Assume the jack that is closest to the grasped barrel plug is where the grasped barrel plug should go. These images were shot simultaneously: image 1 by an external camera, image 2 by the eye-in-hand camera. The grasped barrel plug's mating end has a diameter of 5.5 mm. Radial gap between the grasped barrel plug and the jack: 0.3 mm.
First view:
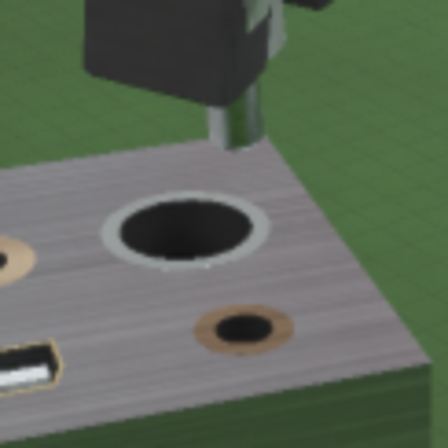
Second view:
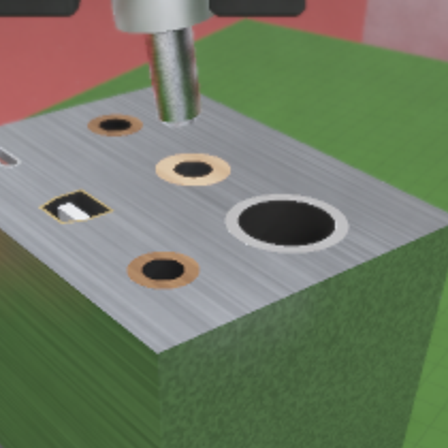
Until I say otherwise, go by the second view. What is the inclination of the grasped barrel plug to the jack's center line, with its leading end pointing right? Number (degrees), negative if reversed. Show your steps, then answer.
Leading end at (180, 120)
10 mm back along its center line: (167, 27)
If it were straight, that would be at (179, 27)
The difference has a component of 12.0 px left
At about 8.92 px/mm, that's 12.0 / 8.92 = 1.3 mm
Its top leans asin(1.3 / 10) = 7° that way, so its leading end points right
Final answer: 7
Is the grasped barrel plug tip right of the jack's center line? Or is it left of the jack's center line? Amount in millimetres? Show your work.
Leading end at (180, 120), jack at (163, 269)
Gap along the axis ≈ 19.4 mm
Pushed straight in, it lands at (182, 266)
Its miss has a component of 19.0 px right
Scale that way ≈ 7.22 px/mm
Offset = 19.0 / 7.22 = 2.6 mm
Final answer: 2.6 mm right
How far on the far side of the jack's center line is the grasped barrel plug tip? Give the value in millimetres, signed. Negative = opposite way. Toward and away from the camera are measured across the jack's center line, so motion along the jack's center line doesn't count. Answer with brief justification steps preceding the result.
The second view: leading end at (180, 120), jack at (163, 269)
The first view: leading end at (238, 141), jack at (243, 329)
Let g be the gap along the axis, d the offset away from the second view's camera, and s the offset to the right in the second view
s ≈ 2.6 mm
In the second view it looks 17.2 mm out along the axis: 0.87 g + 0.49 d - 0.01 s = 17.2
In the first view it looks 0.1 mm across the axis (right is positive): -0.93 d + 0.36 s = 0.1
Solving: g = 19.3 mm, d = 0.9 mm
Final answer: 0.9
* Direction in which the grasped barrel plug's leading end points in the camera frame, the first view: [0.10, 0.88, 0.47]
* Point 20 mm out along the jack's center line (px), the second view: (158, 118)
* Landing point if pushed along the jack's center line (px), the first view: (244, 315)
